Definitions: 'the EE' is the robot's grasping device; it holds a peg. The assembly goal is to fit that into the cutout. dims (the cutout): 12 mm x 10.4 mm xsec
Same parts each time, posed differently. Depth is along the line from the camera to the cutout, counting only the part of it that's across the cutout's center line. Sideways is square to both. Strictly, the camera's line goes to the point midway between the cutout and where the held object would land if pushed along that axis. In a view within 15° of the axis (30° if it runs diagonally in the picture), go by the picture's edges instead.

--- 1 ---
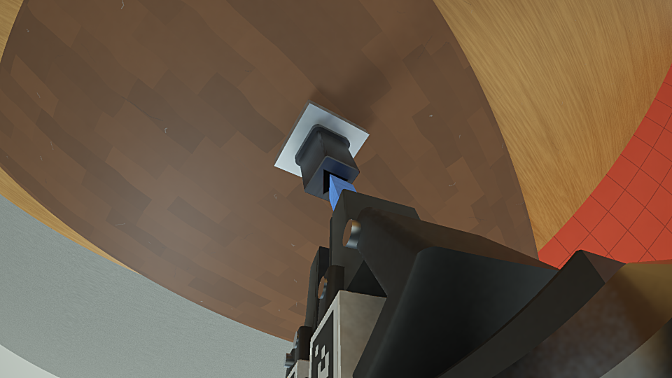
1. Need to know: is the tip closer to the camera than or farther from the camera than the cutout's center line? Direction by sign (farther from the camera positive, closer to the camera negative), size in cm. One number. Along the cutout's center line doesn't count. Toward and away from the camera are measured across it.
0.15
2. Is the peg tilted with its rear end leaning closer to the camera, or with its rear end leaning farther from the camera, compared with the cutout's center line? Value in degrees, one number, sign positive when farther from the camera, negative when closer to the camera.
-3
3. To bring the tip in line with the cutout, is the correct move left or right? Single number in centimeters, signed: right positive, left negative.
-0.15
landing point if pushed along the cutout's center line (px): [336, 183]

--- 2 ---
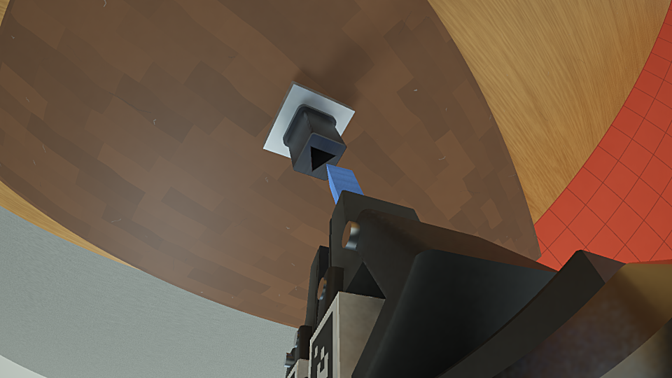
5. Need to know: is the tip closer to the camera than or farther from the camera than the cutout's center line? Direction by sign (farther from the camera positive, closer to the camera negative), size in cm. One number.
0.38
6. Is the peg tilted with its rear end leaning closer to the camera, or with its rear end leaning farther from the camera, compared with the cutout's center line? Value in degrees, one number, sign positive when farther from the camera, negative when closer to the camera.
1
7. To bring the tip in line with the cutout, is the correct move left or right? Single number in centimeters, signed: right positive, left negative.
-0.36
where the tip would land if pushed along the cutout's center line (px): [330, 162]

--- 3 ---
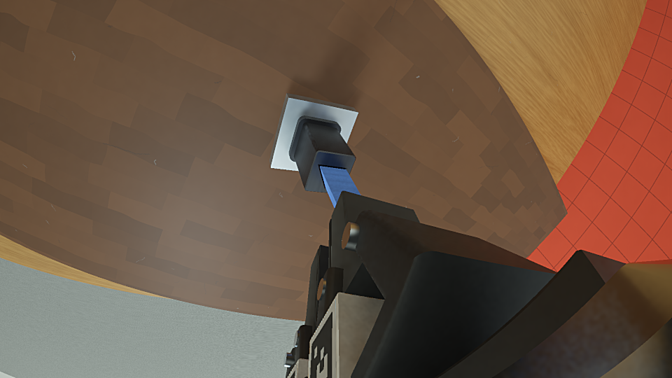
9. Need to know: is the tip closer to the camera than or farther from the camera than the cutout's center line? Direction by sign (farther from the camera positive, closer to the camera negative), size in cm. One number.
0.00
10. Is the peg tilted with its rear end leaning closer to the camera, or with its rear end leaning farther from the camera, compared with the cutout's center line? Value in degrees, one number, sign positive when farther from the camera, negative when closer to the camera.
0
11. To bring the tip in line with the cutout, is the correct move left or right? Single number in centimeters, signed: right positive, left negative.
0.00
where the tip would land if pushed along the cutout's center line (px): [330, 174]

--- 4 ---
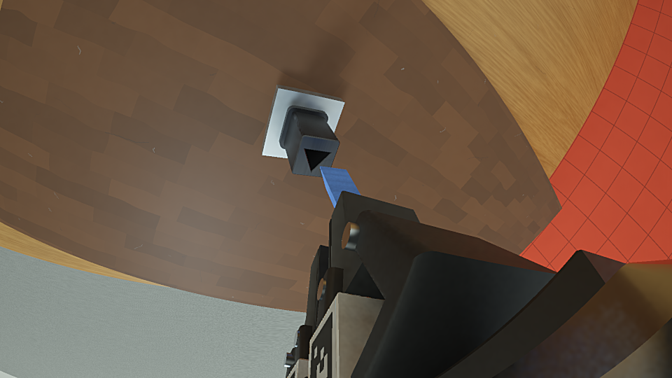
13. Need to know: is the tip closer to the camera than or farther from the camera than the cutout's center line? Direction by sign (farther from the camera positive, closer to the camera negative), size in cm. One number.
0.24
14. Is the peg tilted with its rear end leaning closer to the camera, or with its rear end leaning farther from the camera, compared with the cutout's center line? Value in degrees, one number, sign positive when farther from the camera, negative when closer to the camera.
0
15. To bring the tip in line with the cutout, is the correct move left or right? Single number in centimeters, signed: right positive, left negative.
-0.26
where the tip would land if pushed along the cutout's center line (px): [323, 159]

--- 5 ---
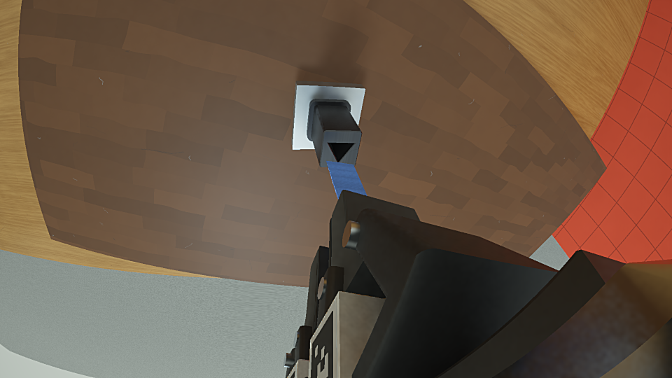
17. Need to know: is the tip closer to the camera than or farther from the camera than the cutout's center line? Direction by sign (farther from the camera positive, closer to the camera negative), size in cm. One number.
-0.19
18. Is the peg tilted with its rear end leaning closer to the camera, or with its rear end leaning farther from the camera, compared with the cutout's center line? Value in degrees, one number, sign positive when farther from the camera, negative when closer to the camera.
0
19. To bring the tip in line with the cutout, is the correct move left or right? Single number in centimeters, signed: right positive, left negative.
0.41
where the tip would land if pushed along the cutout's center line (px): [330, 150]

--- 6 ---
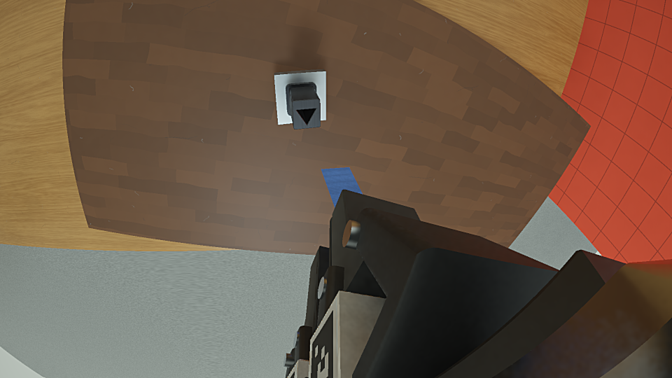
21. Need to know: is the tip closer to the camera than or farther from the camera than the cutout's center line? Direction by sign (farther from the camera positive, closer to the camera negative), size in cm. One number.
-0.15
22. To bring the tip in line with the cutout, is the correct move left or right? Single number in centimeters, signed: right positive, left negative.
-0.27
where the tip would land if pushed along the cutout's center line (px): [310, 110]

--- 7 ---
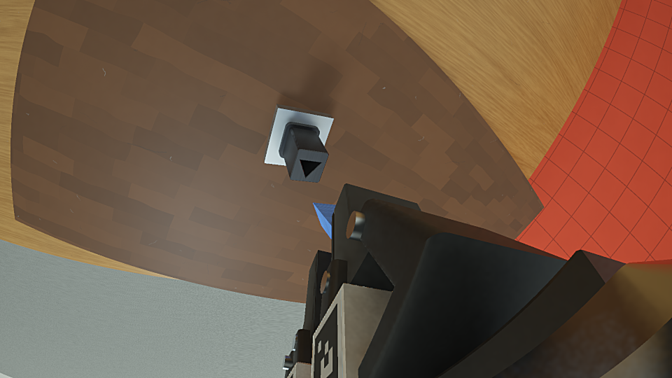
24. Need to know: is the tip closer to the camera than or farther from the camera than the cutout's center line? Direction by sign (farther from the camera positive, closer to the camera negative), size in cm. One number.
-0.12
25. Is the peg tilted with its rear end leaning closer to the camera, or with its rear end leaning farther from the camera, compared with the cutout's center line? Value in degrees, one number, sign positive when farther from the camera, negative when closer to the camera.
-19
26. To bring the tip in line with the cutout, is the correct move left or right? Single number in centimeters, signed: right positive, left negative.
0.16
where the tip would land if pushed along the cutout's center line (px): [305, 166]

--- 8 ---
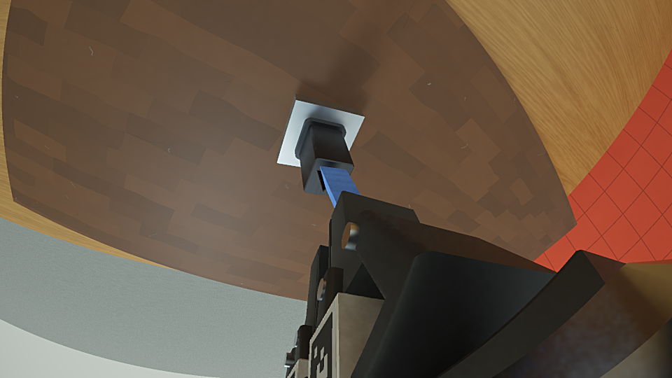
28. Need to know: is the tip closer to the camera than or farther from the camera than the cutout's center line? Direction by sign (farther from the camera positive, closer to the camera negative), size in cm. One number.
-0.55
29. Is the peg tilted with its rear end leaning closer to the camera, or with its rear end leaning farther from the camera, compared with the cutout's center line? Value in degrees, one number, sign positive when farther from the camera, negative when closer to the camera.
-4
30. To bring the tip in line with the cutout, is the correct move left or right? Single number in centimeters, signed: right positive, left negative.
-0.12
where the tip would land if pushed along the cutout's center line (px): [329, 169]
